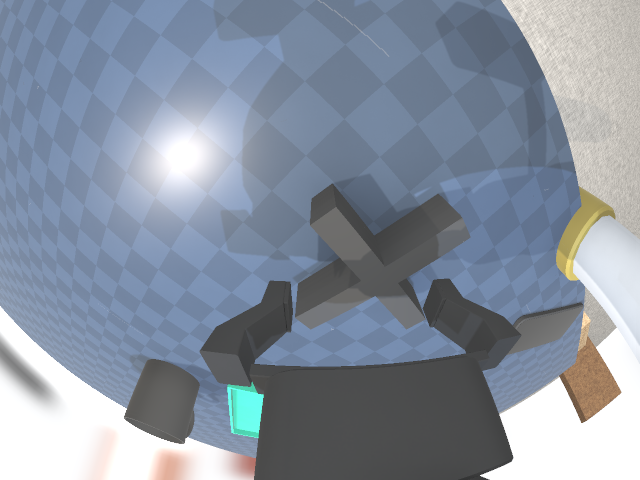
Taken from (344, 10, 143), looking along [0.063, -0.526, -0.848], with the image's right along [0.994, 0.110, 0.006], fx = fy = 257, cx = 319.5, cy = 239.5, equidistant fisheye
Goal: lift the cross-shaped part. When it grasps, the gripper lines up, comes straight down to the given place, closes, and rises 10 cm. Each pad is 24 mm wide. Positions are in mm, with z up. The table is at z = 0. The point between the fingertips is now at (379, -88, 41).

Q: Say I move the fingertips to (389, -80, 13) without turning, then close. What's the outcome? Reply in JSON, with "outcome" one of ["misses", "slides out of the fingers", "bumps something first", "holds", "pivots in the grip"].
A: {"outcome": "holds"}

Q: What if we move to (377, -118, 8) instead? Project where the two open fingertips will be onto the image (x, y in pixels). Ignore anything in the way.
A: (291, 294) and (397, 293)

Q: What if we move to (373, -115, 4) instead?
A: (285, 287) and (391, 286)
